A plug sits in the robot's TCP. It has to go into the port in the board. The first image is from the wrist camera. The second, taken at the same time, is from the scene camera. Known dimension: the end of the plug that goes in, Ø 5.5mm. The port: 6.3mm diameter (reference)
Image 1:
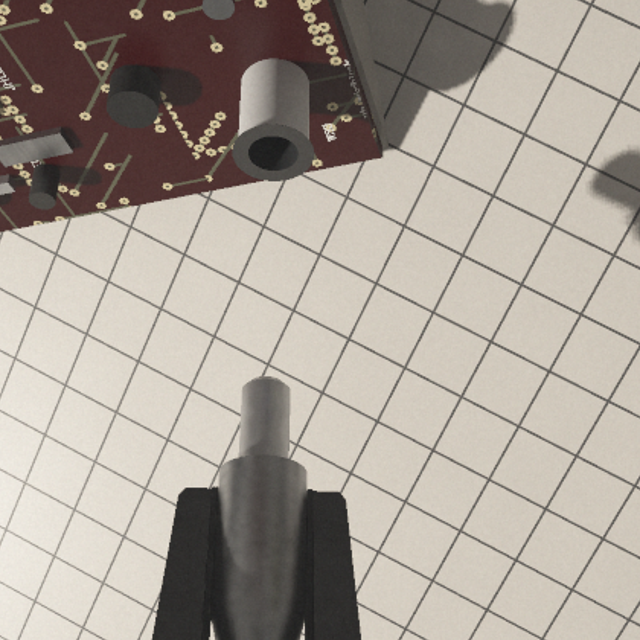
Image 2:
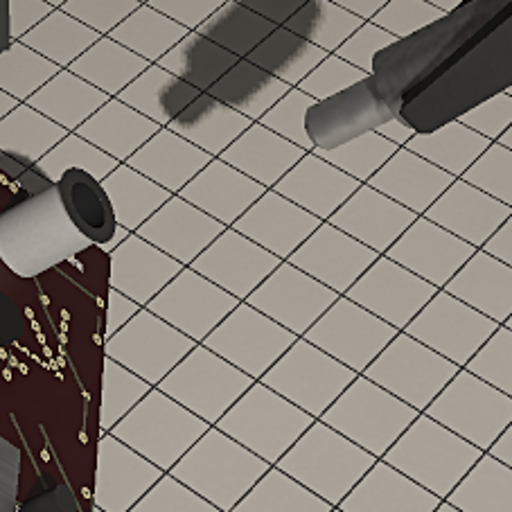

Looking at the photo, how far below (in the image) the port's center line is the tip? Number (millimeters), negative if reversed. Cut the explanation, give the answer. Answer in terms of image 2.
+5.3
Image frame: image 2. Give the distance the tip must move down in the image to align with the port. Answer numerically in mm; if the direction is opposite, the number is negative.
-5.3
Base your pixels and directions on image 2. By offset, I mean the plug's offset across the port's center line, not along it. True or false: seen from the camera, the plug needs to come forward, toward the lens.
True
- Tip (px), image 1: (266, 384)
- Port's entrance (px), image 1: (273, 153)
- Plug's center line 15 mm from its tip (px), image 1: (262, 507)
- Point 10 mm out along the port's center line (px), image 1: (271, 216)
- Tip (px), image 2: (313, 131)
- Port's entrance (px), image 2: (88, 205)
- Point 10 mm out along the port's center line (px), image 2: (150, 170)
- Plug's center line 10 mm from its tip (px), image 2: (388, 93)
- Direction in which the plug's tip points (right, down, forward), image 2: [-0.74, 0.36, 0.57]
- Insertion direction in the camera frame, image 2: [-0.73, 0.38, 0.57]
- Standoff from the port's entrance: 30.0 mm
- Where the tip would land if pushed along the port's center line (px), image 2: (115, 239)
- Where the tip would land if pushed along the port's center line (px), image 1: (272, 183)
